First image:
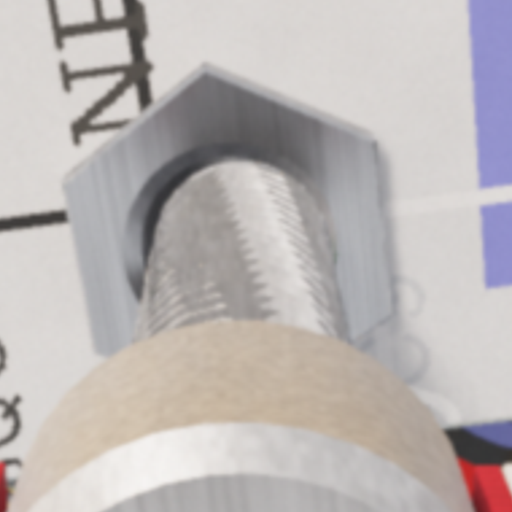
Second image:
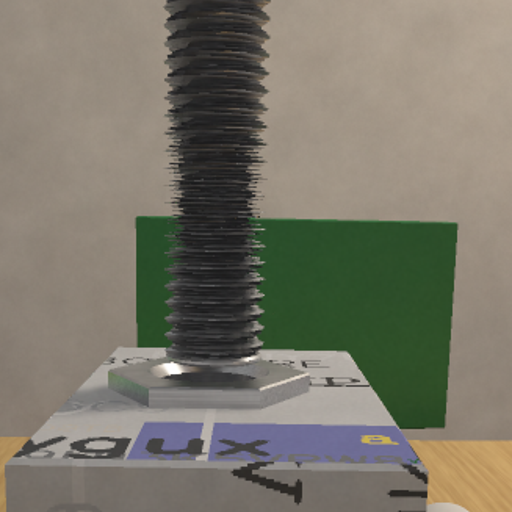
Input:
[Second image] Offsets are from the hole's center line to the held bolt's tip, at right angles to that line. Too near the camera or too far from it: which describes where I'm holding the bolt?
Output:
Too near the camera.
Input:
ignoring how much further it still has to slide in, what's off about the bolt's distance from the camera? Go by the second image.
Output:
it's too close
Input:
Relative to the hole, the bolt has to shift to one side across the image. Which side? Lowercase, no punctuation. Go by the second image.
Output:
left
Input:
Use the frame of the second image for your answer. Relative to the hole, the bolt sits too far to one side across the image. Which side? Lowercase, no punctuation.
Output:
right
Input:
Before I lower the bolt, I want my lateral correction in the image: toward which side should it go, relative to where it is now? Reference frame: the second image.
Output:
The left.
